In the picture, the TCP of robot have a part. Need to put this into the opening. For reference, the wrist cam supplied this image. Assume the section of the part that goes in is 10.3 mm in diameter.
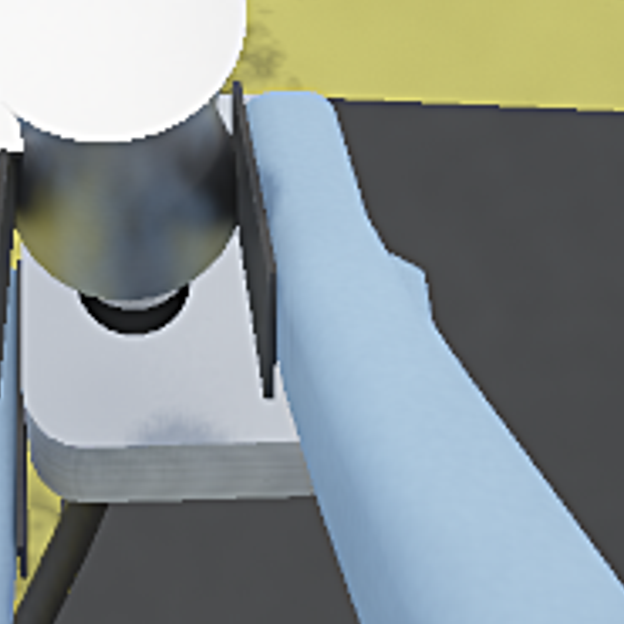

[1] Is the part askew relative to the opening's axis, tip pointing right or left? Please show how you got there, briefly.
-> Tip at (133, 250)
30 mm back along its center line: (114, 77)
If it were straight, that would be at (138, 78)
The difference has a component of 24.7 px left
At about 14.0 px/mm, that's 24.7 / 14.0 = 1.8 mm
Its back end leans asin(1.8 / 30) = 3° that way, so its tip points right
Answer: right

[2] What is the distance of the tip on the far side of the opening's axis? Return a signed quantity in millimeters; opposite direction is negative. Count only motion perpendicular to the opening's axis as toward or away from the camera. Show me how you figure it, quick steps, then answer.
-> Tip at (133, 250), opening at (133, 277)
Gap along the axis ≈ 22.1 mm
Pushed straight in, it lands at (130, 346)
Its miss has a component of 69.0 px to the near side
Scale that way ≈ 10.47 px/mm
Offset = 69.0 / 10.47 = 6.6 mm
Answer: -6.6

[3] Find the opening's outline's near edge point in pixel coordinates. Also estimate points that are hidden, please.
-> (131, 335)
